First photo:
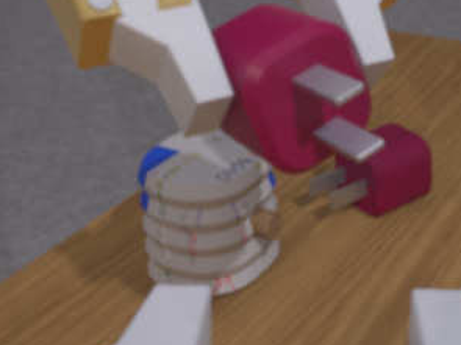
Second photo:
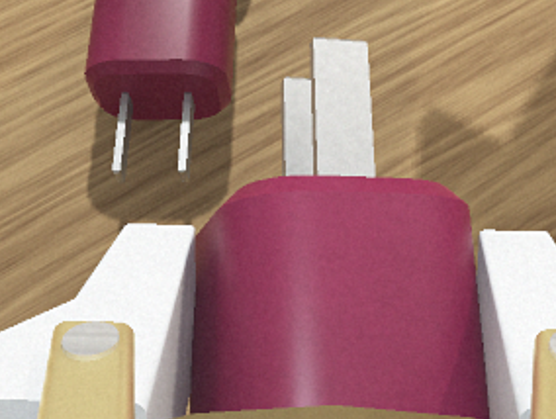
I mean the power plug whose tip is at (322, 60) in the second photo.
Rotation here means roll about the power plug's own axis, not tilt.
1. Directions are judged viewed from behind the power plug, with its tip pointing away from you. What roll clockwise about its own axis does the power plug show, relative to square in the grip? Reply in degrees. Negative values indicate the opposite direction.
17

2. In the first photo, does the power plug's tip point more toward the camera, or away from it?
toward

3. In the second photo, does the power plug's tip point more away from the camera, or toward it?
away

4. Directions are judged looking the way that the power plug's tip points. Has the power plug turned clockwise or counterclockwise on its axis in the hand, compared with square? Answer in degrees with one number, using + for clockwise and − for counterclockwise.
17

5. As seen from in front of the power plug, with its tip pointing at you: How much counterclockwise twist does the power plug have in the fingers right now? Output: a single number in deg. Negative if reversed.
17

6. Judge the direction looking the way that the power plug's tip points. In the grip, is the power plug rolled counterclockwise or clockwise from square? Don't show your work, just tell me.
clockwise
